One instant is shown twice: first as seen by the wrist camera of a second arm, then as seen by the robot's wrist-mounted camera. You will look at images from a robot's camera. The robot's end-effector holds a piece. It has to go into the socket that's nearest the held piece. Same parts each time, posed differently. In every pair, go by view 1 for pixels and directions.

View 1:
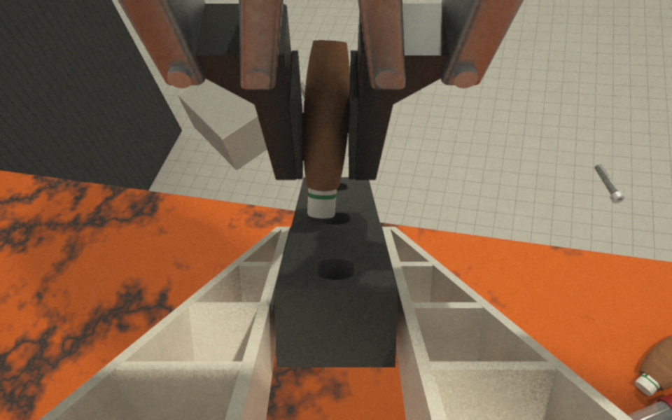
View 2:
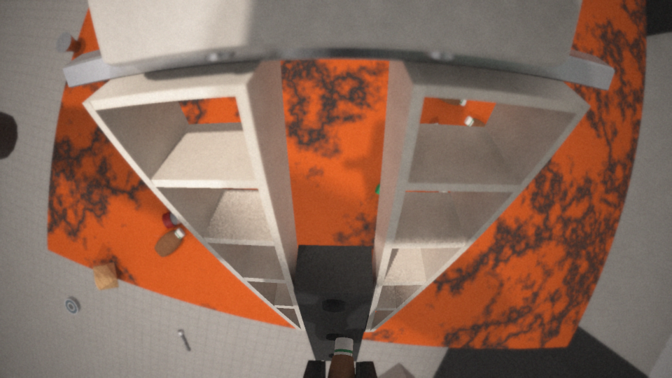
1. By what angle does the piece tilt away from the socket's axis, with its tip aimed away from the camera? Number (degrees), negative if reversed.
-2
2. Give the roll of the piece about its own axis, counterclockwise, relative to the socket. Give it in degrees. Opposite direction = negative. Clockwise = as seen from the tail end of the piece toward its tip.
0
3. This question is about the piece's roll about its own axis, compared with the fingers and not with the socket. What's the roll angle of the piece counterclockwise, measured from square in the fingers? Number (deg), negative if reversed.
0
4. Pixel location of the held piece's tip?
(321, 213)
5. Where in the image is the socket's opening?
(335, 218)

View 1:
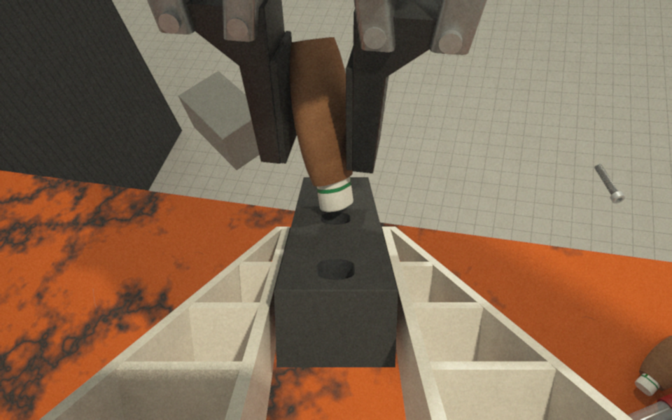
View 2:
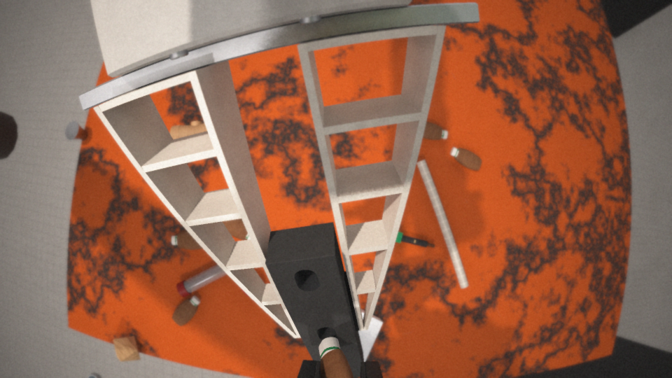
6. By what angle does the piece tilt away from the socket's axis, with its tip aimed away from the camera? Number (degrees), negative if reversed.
0
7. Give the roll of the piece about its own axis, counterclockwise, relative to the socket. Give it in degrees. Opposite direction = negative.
-29
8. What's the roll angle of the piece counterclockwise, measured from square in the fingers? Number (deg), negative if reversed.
-19
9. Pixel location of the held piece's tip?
(337, 205)
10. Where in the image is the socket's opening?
(335, 218)
